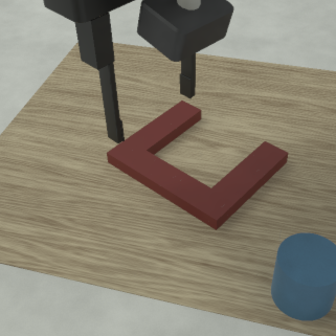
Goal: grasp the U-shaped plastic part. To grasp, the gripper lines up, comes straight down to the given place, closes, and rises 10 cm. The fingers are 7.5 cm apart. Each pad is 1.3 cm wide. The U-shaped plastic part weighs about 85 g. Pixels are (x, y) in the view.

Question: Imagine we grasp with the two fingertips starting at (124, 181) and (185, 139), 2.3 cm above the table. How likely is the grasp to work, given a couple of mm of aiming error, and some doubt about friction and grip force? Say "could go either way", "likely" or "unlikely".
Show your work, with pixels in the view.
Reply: Way in: clear.
Between the pads: nothing. They close 1.0 cm short of it.
Answer: unlikely
